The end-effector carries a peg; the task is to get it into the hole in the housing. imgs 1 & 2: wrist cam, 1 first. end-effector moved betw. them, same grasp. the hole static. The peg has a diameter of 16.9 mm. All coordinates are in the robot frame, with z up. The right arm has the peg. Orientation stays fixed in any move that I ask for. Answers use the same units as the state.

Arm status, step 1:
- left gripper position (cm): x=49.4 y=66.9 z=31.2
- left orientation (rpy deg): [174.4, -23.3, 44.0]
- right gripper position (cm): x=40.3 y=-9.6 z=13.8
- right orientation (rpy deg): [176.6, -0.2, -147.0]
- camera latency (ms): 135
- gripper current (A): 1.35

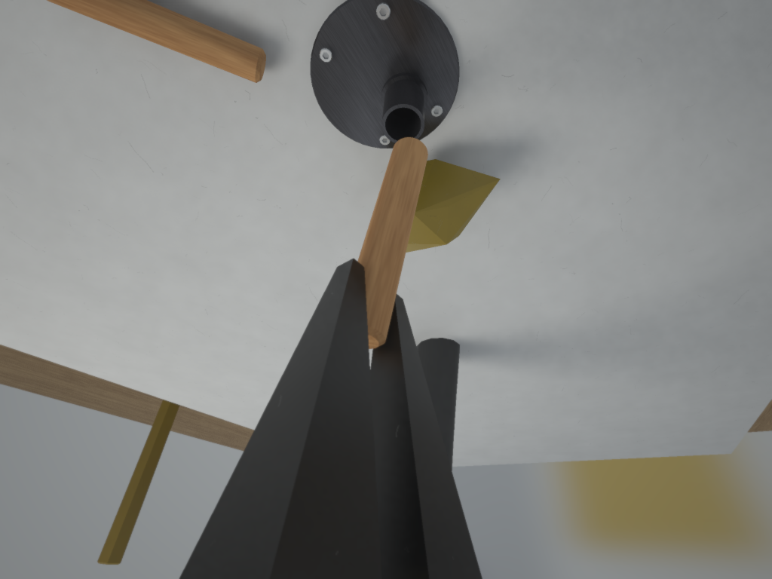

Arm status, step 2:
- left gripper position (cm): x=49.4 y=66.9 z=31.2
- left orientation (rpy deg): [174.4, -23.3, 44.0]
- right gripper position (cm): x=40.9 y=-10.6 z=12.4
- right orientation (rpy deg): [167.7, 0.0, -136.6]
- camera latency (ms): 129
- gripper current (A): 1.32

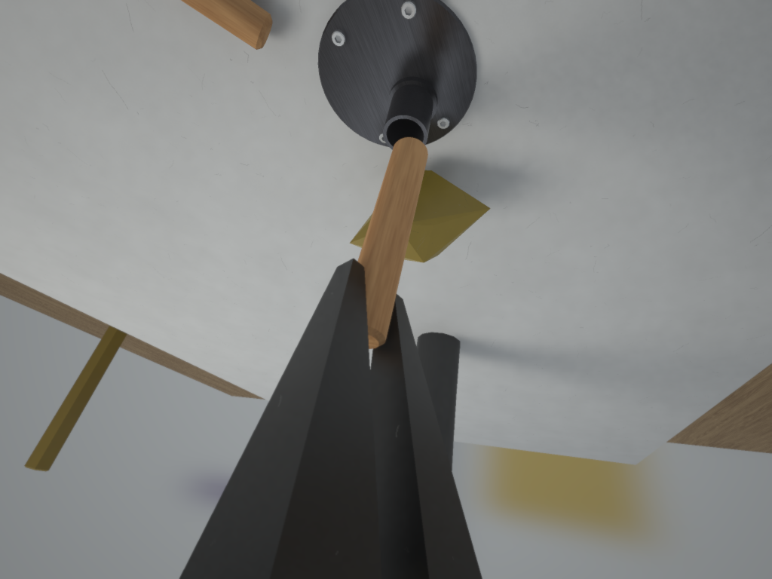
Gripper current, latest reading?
1.32 A
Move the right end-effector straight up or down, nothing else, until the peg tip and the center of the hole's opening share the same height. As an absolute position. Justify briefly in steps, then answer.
Now at x=40.9 y=-10.6 z=12.4
Move by x=0.0 y=0.0 z=-1.6
x: 40.9 + 0.0 = 40.9
y: -10.6 + 0.0 = -10.6
z: 12.4 - 1.6 = 10.8
Answer: x=40.9 y=-10.6 z=10.8
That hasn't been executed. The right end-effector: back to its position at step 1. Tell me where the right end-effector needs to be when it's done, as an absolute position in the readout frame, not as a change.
x=40.3 y=-9.6 z=13.8
